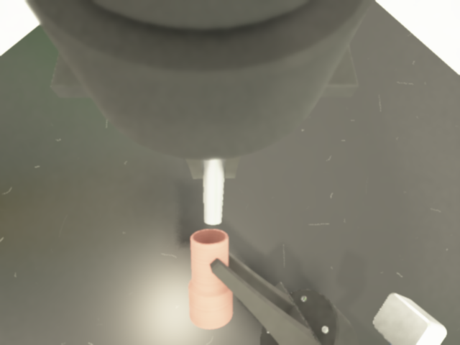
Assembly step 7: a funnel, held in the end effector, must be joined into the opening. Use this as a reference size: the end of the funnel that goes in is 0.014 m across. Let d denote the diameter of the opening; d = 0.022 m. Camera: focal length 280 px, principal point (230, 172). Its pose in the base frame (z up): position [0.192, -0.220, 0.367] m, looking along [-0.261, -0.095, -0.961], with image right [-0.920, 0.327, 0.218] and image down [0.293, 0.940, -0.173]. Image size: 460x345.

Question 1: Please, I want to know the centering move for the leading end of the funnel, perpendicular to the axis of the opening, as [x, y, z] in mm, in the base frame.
[2.6, -0.4, 0.5]

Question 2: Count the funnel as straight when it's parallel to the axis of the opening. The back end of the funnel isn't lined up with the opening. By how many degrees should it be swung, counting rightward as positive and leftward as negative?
-2°

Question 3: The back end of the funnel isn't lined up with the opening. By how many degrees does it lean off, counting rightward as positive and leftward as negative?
+2°
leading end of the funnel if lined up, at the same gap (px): (209, 221)

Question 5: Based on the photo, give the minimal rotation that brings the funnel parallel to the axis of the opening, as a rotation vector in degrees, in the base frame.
[2, 0, 2]

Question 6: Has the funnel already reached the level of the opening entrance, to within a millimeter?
no
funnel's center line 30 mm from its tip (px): (213, 177)
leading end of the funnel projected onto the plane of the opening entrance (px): (213, 235)
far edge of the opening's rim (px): (209, 229)
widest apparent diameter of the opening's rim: 33 px
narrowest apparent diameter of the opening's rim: 14 px
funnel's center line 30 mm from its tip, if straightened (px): (211, 176)

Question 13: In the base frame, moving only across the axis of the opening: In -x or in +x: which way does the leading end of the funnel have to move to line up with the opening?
+x
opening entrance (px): (209, 236)
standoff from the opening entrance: 1.03 cm
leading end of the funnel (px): (212, 221)

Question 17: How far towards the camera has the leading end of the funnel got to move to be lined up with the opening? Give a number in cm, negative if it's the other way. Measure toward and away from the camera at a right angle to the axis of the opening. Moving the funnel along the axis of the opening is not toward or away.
0.10
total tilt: 2 degrees
